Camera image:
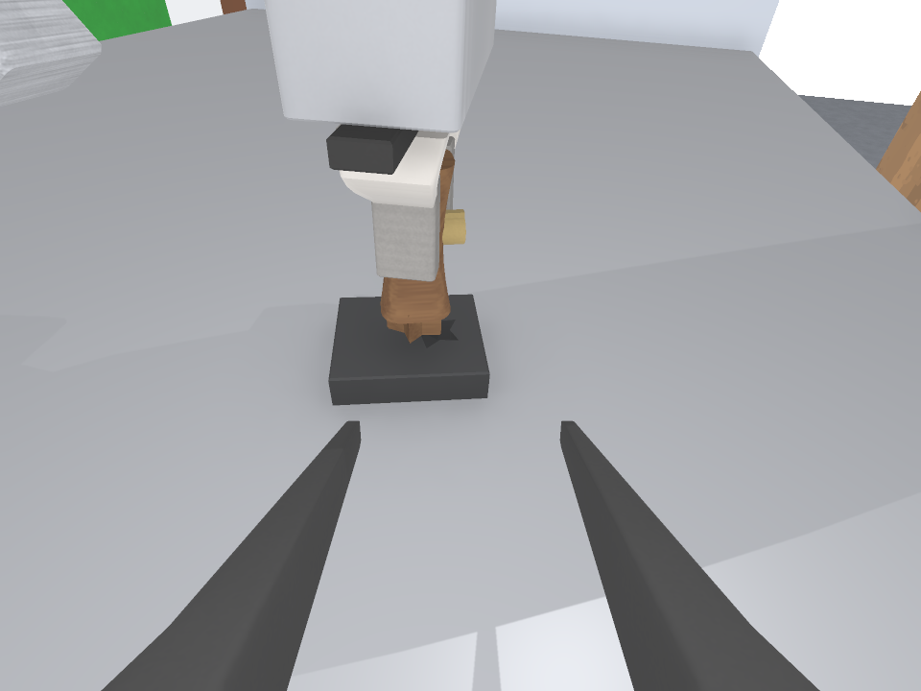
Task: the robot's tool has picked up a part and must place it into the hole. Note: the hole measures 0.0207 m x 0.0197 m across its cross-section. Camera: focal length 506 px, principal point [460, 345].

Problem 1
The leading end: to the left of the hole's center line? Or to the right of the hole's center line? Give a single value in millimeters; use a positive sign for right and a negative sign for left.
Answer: -6.6

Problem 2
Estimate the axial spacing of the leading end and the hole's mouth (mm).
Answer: 6.7

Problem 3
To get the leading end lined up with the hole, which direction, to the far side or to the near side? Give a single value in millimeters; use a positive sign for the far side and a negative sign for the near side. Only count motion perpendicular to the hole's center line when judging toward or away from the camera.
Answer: 6.1

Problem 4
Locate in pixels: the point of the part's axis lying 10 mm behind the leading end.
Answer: [415, 303]

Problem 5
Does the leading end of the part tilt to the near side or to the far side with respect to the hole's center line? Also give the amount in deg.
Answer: 0°

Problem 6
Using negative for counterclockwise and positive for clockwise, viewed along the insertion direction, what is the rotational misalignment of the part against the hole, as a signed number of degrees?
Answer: -3°

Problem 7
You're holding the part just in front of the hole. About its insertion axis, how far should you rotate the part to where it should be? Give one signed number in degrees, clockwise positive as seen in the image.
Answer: +3°

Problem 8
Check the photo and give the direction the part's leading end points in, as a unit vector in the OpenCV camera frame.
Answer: [-0.04, 0.76, 0.64]

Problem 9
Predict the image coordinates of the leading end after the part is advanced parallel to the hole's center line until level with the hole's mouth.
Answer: [416, 340]

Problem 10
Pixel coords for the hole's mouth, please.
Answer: [434, 330]

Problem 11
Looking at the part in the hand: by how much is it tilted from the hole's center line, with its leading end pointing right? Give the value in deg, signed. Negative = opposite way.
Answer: 0

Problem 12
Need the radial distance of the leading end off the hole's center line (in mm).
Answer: 9.1
